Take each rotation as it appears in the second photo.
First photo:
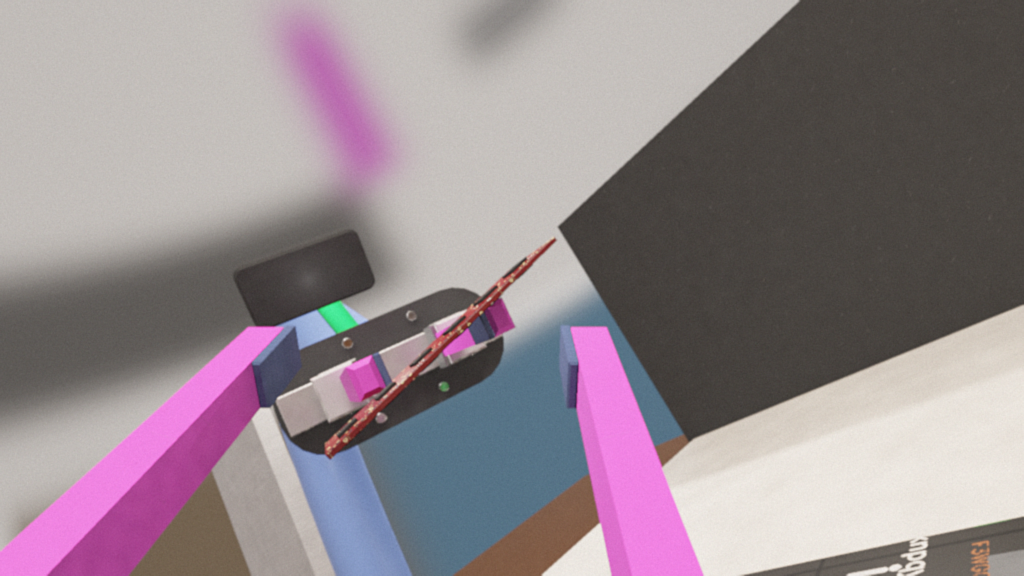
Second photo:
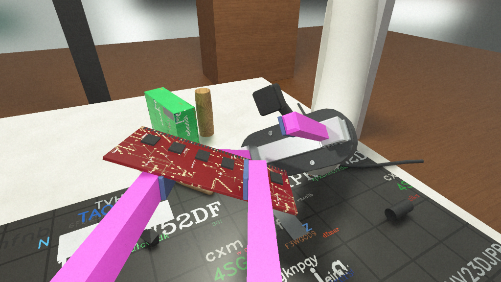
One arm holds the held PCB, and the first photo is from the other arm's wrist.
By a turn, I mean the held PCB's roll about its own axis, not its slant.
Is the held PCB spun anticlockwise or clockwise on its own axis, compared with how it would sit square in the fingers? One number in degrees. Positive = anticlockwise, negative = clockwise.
-19

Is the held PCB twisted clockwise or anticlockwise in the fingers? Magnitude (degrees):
Clockwise, 19°
